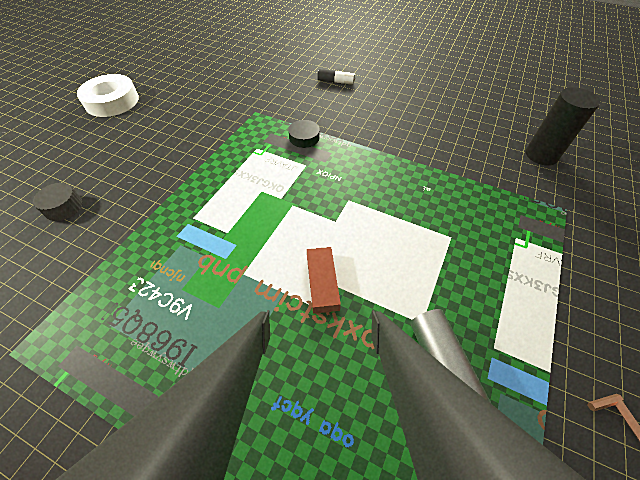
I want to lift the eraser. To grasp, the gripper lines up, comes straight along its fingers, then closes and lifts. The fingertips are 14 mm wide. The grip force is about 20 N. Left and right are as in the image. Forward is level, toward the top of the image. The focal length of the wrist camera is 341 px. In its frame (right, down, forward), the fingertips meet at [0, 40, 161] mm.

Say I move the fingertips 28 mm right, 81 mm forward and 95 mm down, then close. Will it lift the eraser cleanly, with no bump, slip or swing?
No.

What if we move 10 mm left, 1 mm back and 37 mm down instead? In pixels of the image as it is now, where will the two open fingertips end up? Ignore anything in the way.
[259, 350] and [345, 350]

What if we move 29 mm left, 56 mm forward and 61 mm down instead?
[246, 281] and [313, 281]

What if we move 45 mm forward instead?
[277, 245] and [365, 245]

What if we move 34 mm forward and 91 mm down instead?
[288, 327] and [352, 327]

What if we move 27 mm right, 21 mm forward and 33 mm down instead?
[325, 310] and [407, 310]

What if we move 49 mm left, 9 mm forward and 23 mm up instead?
[151, 285] and [263, 285]

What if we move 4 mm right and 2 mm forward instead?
[278, 319] and [378, 319]

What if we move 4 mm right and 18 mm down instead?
[281, 337] and [374, 337]
